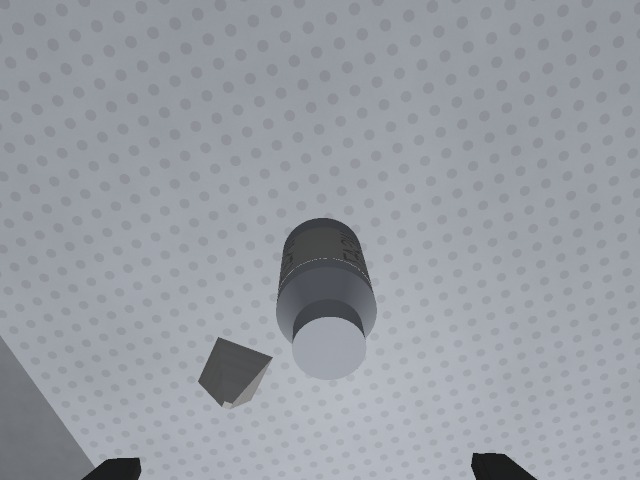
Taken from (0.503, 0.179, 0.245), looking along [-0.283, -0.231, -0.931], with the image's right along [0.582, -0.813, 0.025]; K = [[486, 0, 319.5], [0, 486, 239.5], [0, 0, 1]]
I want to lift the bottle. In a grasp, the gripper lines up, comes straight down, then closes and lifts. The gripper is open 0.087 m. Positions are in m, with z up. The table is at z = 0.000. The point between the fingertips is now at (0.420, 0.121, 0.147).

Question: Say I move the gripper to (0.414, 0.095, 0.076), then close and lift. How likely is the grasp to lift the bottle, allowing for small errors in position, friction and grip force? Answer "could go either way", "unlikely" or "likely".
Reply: unlikely
